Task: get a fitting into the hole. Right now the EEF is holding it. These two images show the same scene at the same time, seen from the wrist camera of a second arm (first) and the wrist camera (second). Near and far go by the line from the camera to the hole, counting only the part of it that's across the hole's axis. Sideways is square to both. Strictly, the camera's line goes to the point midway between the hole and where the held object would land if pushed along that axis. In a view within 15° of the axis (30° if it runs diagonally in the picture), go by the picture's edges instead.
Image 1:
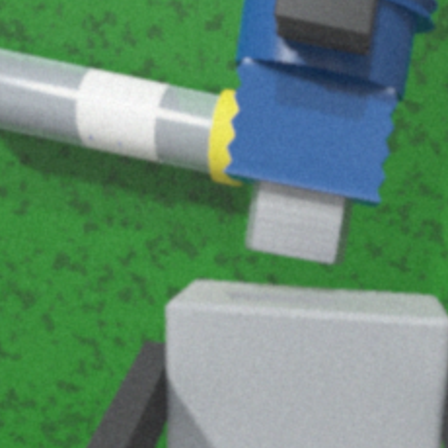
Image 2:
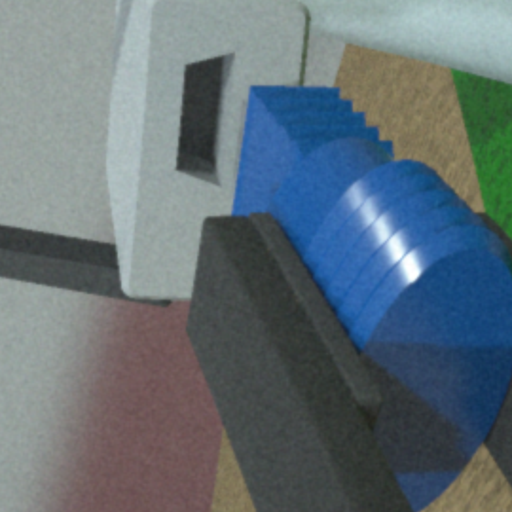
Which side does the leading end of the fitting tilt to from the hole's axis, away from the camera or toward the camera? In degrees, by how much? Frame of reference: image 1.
7 deg toward

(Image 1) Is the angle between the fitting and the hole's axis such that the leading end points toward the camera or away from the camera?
Toward

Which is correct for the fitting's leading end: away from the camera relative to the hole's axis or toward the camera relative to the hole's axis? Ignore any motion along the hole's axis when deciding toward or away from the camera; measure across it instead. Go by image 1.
Away

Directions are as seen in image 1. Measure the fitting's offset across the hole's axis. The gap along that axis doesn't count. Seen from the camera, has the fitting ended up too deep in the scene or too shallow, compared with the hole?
Too deep

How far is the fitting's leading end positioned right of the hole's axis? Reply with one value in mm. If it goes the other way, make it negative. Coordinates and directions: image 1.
1.8

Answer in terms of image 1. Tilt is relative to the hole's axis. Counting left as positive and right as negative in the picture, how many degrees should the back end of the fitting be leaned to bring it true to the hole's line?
7°

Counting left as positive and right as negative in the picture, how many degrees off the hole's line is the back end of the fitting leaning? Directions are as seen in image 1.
-7°
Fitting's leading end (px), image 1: (293, 256)
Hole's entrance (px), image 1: (280, 298)
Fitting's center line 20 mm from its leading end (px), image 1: (312, 133)
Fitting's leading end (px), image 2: (253, 146)
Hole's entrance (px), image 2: (204, 119)
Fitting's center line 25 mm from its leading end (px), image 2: (319, 240)
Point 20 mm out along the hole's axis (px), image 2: (227, 168)
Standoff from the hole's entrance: 6.1 mm
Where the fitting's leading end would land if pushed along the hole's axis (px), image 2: (245, 132)
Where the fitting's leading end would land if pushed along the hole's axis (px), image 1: (292, 292)
